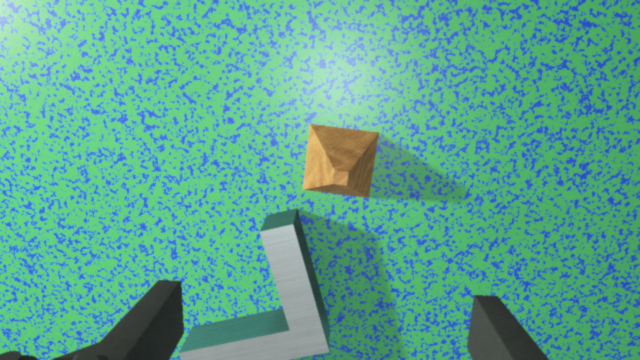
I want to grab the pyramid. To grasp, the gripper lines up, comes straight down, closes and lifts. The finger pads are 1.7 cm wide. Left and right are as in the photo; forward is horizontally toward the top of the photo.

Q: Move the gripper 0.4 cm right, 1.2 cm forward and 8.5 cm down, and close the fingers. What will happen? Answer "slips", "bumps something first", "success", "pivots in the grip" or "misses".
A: success

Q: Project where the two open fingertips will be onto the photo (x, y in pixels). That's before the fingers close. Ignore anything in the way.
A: (251, 184) and (426, 191)

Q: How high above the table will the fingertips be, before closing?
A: 1.9 cm
